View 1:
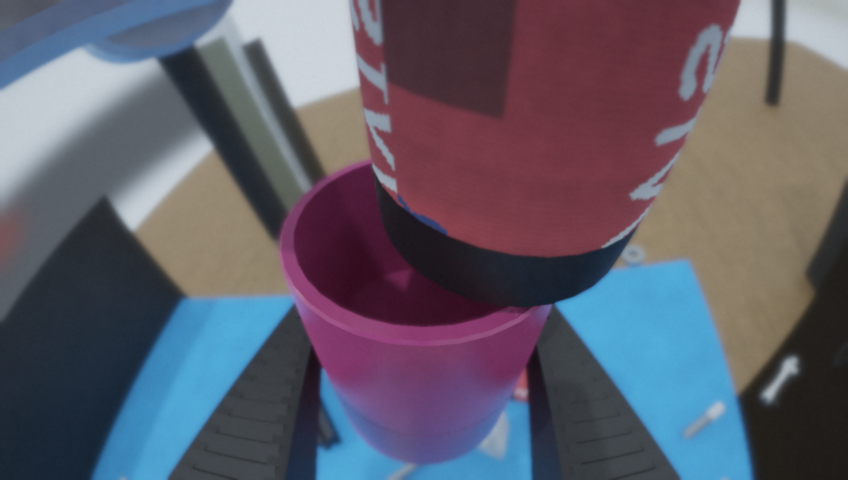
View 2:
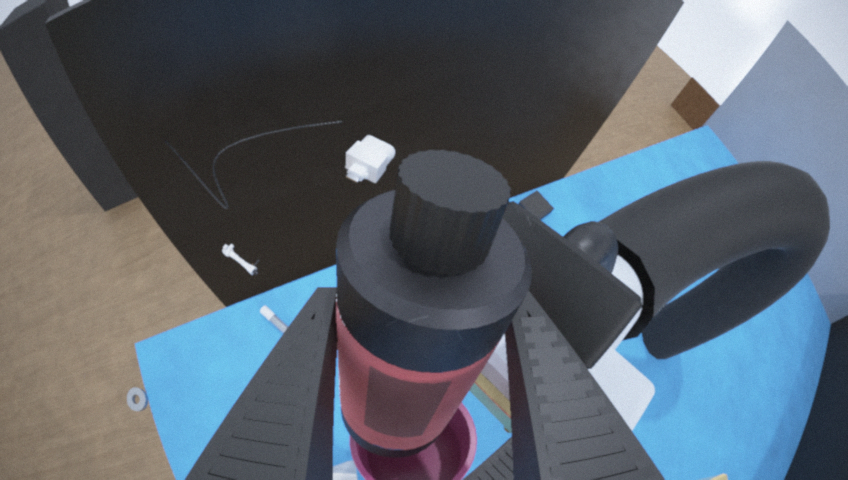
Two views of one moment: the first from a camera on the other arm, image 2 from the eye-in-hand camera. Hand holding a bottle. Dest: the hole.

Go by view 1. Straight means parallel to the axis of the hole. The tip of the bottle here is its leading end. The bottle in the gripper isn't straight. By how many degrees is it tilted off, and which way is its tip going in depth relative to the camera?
10.6°, tip away from the camera

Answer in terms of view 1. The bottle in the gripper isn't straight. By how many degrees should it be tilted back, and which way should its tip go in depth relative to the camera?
10.6°, tip toward the camera

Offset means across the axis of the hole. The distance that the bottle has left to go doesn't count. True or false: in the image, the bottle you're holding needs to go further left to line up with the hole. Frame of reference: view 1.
True

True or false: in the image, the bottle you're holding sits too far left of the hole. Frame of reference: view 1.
False

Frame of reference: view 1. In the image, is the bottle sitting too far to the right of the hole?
Yes
